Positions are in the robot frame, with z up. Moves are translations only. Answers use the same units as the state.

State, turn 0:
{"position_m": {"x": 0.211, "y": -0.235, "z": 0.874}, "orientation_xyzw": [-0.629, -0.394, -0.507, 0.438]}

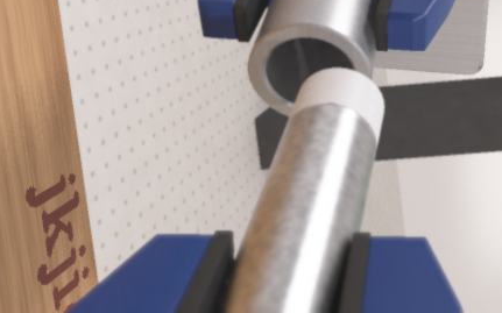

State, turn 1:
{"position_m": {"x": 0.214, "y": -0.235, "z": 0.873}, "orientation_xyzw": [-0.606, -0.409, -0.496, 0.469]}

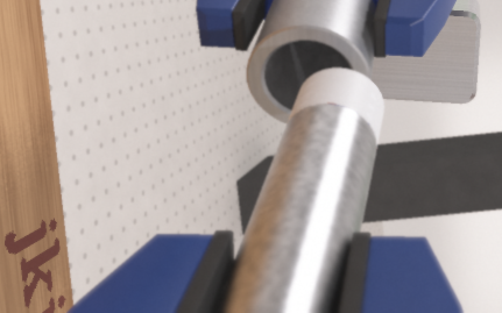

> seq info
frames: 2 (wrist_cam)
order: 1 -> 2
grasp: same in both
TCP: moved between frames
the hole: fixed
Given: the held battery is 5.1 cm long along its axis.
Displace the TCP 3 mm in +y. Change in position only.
{"x": 0.000, "y": 0.003, "z": 0.000}
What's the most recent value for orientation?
[-0.606, -0.409, -0.496, 0.469]
